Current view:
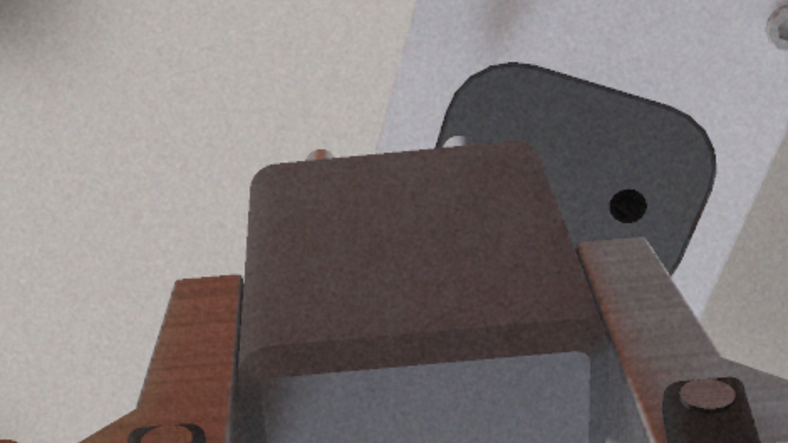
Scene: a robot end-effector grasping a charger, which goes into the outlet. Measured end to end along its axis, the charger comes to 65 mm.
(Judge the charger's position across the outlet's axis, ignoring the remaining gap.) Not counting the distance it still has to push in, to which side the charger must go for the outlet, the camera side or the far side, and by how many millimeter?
To the far side, 2 mm.
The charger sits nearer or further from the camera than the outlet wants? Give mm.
Nearer, 2 mm.
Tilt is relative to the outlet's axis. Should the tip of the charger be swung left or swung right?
It should be swung right.
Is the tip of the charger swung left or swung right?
It's swung left.
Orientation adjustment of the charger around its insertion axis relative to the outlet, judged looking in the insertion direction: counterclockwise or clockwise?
clockwise
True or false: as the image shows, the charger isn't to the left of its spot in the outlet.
False
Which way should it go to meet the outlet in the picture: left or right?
Right
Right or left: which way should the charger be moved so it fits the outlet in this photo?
right
